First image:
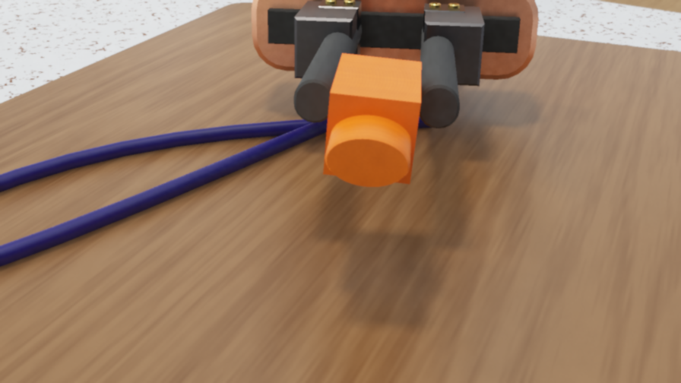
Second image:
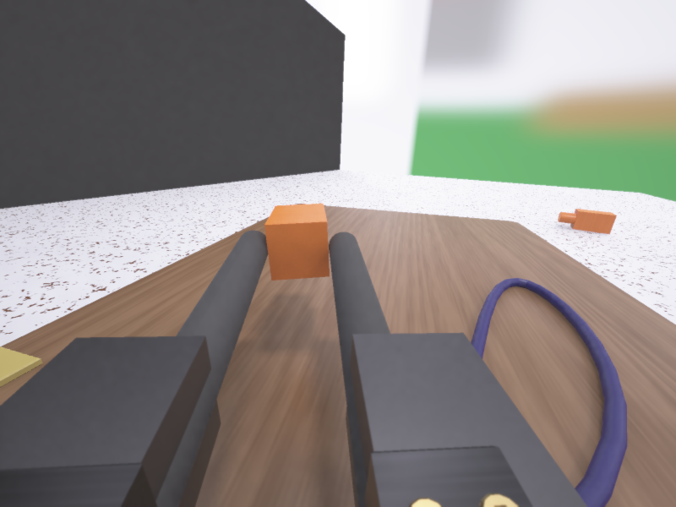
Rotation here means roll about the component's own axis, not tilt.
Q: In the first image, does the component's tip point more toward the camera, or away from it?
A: toward
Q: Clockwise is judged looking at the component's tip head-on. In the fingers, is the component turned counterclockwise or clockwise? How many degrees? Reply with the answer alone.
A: clockwise, 4°
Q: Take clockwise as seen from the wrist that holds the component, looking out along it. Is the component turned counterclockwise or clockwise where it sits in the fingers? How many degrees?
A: counterclockwise, 4°
